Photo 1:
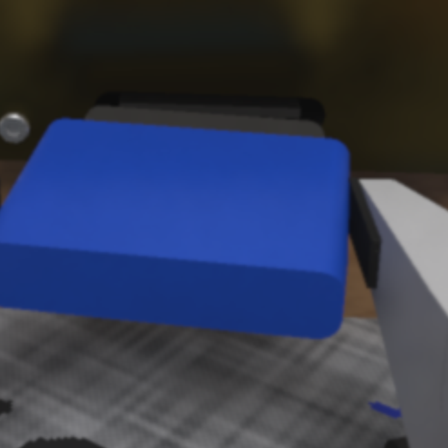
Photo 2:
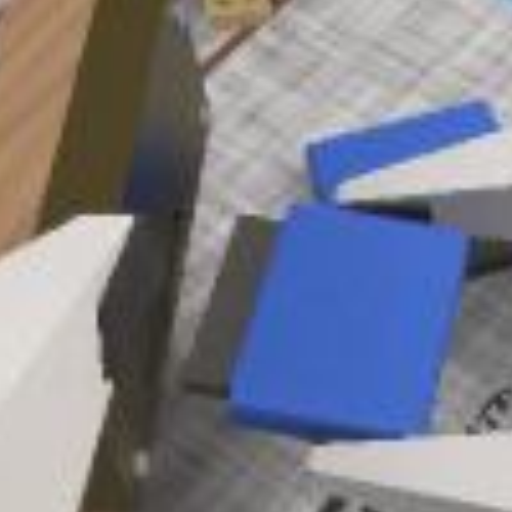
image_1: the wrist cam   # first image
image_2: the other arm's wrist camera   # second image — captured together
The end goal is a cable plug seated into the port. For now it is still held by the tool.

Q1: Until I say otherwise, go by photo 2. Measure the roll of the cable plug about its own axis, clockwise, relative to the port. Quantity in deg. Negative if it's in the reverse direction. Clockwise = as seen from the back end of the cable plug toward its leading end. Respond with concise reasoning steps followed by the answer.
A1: Across its leading end, its midline runs from (181,387) to (240,217)
Matched to the port, that would run from (181,386) to (241,219)
So it's rolled about 1° anticlockwise
Answer: -1
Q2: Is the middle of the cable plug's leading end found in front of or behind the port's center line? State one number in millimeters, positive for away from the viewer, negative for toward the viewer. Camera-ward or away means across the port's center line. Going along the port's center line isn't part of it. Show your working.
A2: Photo 2: leading end at (212,299), port at (163,295)
Photo 1: leading end at (203,129), port at (209,112)
Let g be the gap along the axis, d the offset away from photo 2's camera, and s the offset downward in photo 2
s ≈ 0.5 mm
In photo 2 it looks 7.6 mm out along the axis: 0.97 g + 0.24 d = 7.6
In photo 1 it looks 2.2 mm out along the axis: 0.37 g + 0.83 d + 0.42 s = 2.2
Solving: g = 8.1 mm, d = -1.2 mm
Answer: -1.2
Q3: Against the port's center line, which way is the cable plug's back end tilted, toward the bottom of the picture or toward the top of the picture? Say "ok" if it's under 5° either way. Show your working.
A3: Leading end at (212,299)
30 mm back along its center line: (397,333)
If it were straight, that would be at (400,299)
The difference has a component of 33.9 px toward the bottom of the picture
At about 6.39 px/mm, that's 33.9 / 6.39 = 5.3 mm
Its back end leans asin(5.3 / 30) = 10° that way, so its leading end points toward the top of the picture
Answer: Down
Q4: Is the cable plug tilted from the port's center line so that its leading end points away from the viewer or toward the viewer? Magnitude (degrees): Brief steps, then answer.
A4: If it were straight, the cable plug would be seen about 78° from end-on
It's seen about 77° from end-on
Its back end leans 78 - 77 = 1° toward the viewer, so its leading end points away from the viewer
Answer: Away, 1°
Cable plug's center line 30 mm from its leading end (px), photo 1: (167,249)
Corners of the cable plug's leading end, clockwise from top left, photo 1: (88,104), (323,121), (320,154), (89,136)
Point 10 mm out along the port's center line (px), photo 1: (212,139)
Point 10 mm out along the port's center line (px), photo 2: (225,295)
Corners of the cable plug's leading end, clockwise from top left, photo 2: (239,208), (242,226), (183,395), (180,379)
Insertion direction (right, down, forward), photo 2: [-1.00, 0.00, 0.06]
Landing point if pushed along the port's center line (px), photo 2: (161,299)
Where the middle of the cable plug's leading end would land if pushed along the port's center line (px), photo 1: (202,107)
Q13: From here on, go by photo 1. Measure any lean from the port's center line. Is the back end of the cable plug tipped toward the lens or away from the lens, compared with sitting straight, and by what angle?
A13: Away from the lens, 4°
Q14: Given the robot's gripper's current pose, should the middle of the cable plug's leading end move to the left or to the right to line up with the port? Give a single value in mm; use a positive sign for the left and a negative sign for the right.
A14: -1.1
